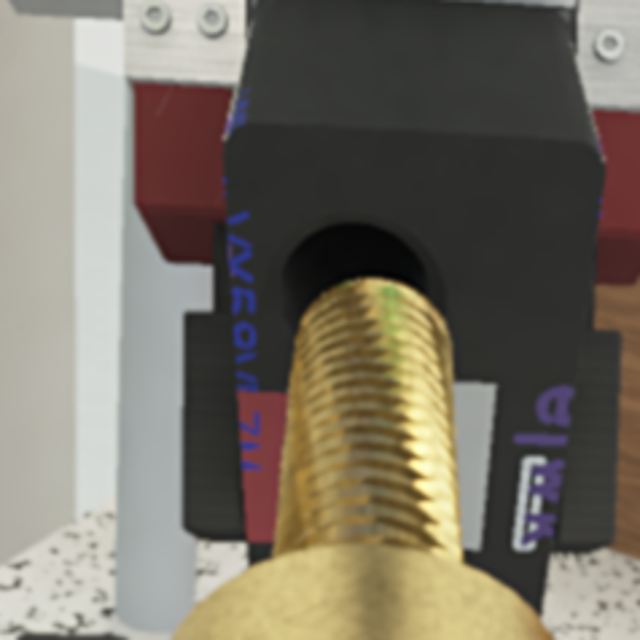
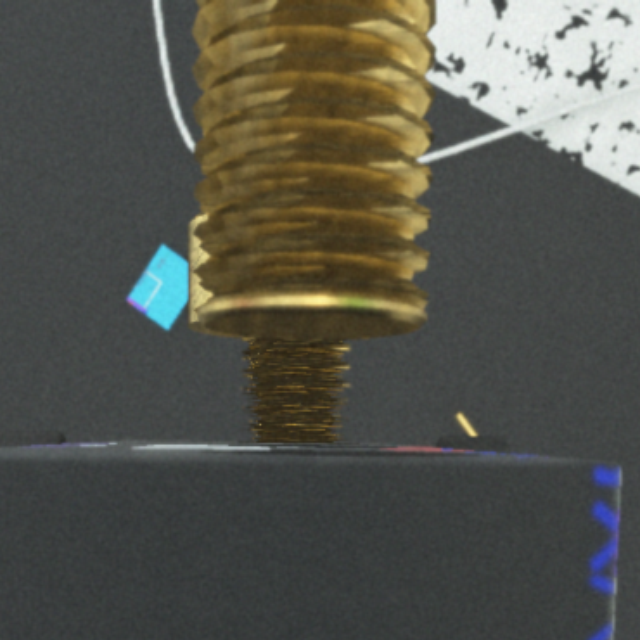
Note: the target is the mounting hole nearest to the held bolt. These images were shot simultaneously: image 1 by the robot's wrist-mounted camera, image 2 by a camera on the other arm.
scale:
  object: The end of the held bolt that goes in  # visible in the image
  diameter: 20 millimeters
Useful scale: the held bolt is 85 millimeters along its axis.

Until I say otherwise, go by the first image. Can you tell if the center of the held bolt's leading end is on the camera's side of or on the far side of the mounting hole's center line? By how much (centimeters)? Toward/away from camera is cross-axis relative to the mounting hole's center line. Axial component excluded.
far side, 0.1 cm
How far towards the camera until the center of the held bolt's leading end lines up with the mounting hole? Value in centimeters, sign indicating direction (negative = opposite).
0.1
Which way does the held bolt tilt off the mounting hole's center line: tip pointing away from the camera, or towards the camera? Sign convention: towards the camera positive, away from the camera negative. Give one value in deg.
0
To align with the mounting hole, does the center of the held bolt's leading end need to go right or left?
left
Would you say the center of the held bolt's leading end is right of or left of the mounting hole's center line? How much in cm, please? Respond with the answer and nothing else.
right, 0.3 cm
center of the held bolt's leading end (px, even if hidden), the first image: [373, 348]
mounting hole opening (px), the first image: [355, 303]
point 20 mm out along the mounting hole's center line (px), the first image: [351, 383]
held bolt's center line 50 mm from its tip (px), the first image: [368, 599]
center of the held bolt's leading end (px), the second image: [311, 327]
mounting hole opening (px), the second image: [339, 453]
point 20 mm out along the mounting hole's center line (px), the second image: [343, 211]
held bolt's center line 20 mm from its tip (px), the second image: [314, 80]
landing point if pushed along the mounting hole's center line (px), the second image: [310, 452]
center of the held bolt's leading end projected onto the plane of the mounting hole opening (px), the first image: [373, 308]
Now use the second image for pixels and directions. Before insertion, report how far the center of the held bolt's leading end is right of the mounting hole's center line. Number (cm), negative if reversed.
-0.3
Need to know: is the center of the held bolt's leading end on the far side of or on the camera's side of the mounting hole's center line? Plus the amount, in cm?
0.0 cm
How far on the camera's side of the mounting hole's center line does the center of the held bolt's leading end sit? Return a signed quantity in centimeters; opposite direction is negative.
0.0
